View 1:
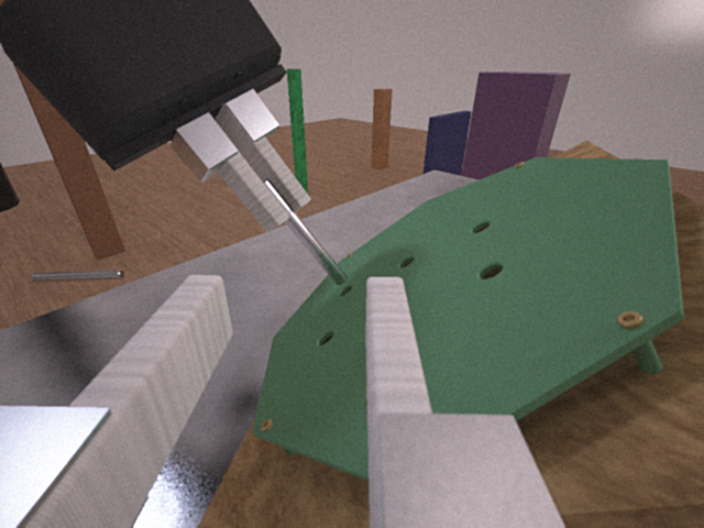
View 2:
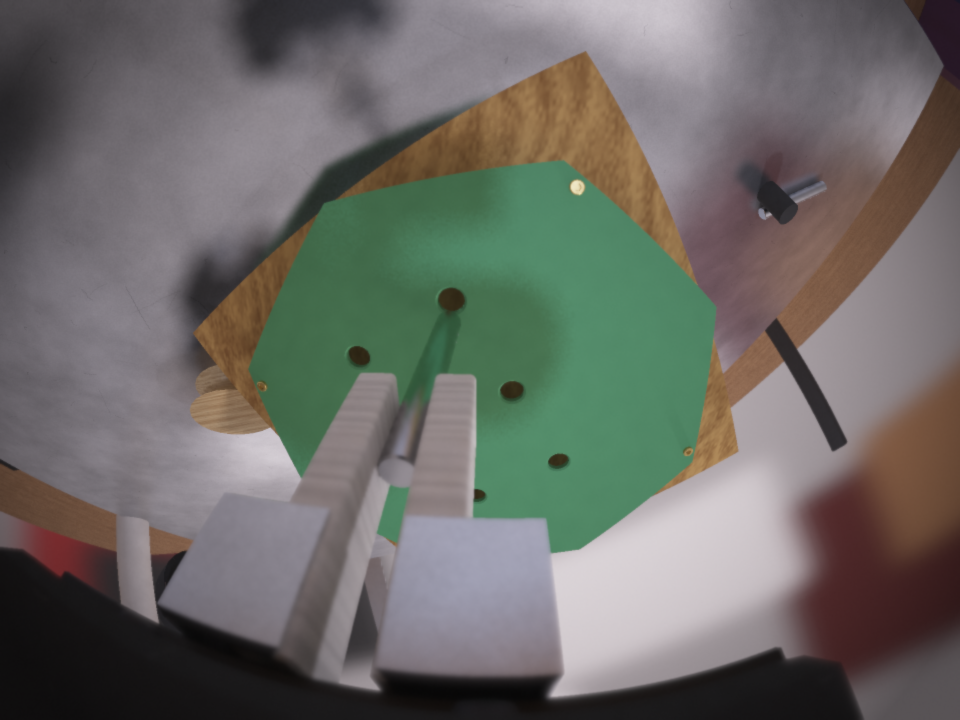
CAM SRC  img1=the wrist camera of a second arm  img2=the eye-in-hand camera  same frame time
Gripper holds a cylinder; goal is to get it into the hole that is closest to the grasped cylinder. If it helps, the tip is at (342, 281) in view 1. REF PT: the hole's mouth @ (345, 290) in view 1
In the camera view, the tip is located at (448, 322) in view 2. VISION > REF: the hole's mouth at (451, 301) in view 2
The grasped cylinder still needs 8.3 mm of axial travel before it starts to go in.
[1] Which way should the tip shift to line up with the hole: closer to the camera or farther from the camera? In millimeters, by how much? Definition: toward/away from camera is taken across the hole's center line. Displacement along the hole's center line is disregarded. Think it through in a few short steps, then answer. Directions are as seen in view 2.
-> View 2: tip at (448, 322), hole at (451, 301)
View 1: tip at (342, 281), hole at (345, 290)
Let g be the gap along the axis, d the offset away from view 2's camera, and s the offset to the right in view 2
s ≈ 1.2 mm
In view 2 it looks 7.6 mm out along the axis: 0.34 g + 0.94 d - 0.01 s = 7.6
In view 1 it looks 6.1 mm out along the axis: 0.94 g - 0.34 d + 0.07 s = 6.1
Solving: g = 8.2 mm, d = 5.1 mm
Answer: 5.1 mm closer
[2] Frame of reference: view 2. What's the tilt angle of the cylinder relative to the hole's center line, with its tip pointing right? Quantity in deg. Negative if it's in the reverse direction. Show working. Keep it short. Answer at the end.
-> Tip at (448, 322)
50 mm back along its center line: (423, 396)
If it were straight, that would be at (430, 396)
The difference has a component of 7.3 px left
At about 3.94 px/mm, that's 7.3 / 3.94 = 1.9 mm
Its rear end leans asin(1.9 / 50) = 2° that way, so its tip points right
Answer: 2
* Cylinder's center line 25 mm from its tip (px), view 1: (318, 252)
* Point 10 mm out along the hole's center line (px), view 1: (336, 279)
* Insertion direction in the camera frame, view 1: [0.56, 0.77, 0.30]
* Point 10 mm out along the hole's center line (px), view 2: (448, 310)
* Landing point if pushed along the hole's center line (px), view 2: (451, 314)
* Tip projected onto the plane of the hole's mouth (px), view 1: (349, 290)
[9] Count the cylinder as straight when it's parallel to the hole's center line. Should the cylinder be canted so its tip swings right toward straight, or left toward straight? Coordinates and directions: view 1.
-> Left
